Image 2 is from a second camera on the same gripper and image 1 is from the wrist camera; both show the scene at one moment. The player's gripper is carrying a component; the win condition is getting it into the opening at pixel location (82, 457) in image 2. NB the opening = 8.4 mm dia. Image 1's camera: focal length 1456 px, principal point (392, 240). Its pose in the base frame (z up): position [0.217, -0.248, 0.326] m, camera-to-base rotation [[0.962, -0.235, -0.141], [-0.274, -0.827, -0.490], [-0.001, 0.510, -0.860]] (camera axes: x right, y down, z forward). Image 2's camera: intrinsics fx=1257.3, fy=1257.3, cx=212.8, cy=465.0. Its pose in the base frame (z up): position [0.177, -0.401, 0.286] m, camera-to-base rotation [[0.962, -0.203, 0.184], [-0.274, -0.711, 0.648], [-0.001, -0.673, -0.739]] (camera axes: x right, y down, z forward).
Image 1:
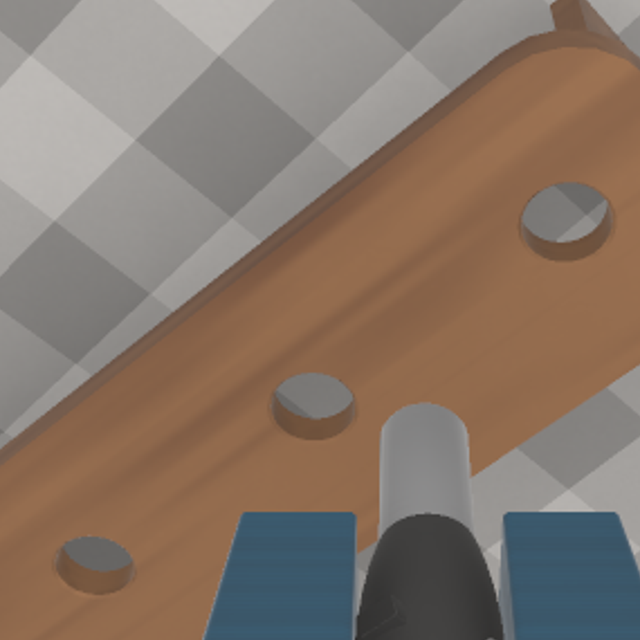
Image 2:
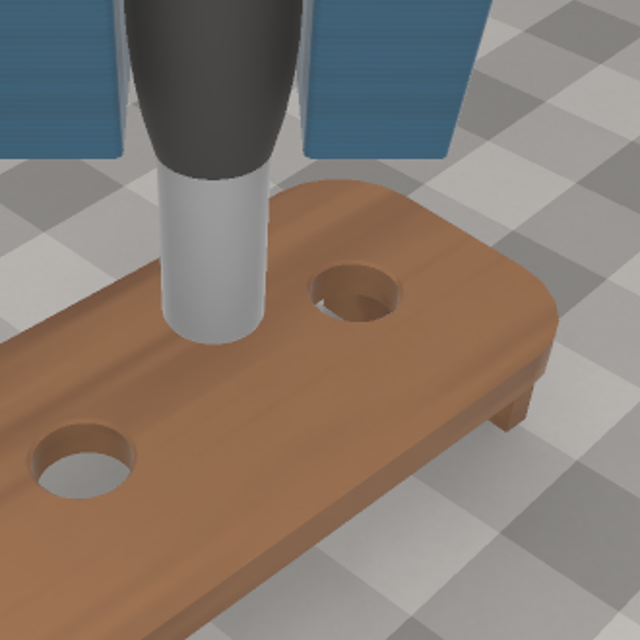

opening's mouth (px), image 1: (313, 409)
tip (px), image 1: (423, 436)
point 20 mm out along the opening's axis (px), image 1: (302, 548)
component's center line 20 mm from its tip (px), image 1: (428, 594)
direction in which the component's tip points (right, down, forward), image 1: [0.00, -0.51, 0.86]
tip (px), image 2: (213, 311)
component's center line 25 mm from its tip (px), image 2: (213, 11)
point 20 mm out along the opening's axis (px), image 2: (59, 264)
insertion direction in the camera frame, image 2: [0.00, 0.67, 0.74]
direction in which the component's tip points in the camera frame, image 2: [0.00, 0.67, 0.74]
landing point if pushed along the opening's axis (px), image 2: (213, 411)
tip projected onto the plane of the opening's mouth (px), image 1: (422, 365)

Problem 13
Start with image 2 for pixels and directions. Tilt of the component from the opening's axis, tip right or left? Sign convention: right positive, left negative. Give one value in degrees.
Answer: 0

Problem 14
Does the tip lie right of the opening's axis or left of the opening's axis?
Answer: right

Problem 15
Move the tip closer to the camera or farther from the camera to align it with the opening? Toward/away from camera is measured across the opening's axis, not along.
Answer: closer

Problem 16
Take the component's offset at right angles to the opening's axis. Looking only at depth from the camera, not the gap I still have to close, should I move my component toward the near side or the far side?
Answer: Toward the near side.

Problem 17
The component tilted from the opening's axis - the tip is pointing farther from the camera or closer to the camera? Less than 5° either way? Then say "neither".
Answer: neither

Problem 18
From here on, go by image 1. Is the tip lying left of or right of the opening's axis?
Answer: right

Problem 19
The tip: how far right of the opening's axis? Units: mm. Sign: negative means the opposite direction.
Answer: 10.6

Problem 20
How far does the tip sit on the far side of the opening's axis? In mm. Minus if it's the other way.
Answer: -5.7
